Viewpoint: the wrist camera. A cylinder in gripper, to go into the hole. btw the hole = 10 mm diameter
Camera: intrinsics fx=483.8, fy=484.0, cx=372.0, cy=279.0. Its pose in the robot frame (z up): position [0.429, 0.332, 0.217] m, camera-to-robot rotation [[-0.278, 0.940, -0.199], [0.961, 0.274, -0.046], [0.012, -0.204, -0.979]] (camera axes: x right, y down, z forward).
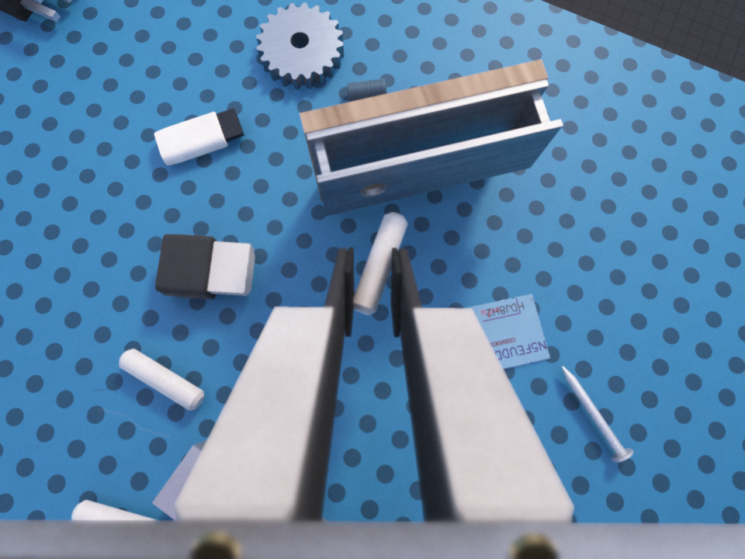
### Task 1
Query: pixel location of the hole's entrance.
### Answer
(373,190)
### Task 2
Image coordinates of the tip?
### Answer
(397,216)
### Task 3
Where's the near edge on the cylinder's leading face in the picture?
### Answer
(397,213)
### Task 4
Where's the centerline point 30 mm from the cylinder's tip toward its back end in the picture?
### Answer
(369,289)
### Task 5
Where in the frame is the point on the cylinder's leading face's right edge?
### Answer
(404,218)
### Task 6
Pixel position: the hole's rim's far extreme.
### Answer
(375,194)
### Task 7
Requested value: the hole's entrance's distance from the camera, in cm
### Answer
18.5 cm
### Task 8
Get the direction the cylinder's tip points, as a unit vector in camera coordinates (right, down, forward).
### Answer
[0.34, -0.92, 0.19]
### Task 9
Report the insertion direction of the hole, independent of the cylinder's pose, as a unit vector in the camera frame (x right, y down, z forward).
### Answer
[-0.25, -0.95, 0.19]
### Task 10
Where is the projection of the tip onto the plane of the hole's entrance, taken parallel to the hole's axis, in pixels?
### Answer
(389,188)
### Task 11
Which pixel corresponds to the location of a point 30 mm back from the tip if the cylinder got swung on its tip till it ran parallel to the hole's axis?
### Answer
(418,292)
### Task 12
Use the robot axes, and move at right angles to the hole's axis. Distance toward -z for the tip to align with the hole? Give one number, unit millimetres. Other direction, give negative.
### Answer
-2
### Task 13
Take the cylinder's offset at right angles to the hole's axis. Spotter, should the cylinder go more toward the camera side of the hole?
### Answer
Yes
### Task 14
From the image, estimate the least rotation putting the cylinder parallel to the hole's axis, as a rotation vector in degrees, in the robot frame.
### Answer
[0, 0, 34]
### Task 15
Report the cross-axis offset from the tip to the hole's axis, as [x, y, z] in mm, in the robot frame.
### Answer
[3.2, -5.4, 2.5]
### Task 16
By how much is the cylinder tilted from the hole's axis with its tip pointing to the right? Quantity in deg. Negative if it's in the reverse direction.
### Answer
34
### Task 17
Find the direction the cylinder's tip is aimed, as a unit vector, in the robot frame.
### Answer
[-1.00, 0.07, 0.00]
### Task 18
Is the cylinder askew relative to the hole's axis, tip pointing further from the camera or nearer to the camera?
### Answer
further
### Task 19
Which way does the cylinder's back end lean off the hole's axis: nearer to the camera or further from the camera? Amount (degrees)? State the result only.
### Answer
nearer, 5 degrees
